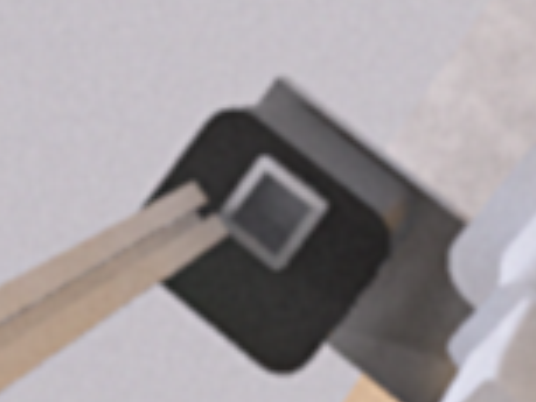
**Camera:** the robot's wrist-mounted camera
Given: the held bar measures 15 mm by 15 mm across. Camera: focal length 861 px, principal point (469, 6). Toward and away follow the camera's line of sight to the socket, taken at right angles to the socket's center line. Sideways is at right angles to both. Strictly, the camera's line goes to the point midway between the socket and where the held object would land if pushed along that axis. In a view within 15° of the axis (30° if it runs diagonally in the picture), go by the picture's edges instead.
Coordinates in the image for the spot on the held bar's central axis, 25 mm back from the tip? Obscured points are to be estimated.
(128, 261)

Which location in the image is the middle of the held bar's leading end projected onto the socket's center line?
(254, 221)

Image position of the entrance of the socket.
(270, 213)

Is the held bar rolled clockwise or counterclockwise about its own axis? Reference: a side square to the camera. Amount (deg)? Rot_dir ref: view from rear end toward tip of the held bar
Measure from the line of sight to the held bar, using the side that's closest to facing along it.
4° counterclockwise

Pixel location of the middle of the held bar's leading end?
(189, 223)

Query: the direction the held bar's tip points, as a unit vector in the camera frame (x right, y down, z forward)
[0.21, -0.08, 0.97]

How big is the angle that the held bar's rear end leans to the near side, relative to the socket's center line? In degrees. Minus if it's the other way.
-10

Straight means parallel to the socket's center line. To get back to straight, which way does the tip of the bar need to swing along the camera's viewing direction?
Away from the camera

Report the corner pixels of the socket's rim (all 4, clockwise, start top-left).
(265, 169), (313, 207), (276, 257), (228, 218)

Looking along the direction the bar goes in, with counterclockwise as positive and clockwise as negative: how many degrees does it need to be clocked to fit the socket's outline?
18°

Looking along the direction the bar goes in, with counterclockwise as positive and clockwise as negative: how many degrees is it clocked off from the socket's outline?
-18°

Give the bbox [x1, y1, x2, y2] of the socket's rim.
[228, 169, 313, 257]

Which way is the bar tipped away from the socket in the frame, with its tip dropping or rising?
rising

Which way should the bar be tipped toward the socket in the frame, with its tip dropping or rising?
dropping

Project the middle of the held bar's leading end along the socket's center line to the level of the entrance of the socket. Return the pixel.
(208, 215)

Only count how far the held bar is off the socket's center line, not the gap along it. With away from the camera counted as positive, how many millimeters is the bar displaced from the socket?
15.3 mm

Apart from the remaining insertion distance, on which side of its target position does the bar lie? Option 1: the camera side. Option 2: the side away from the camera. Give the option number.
2
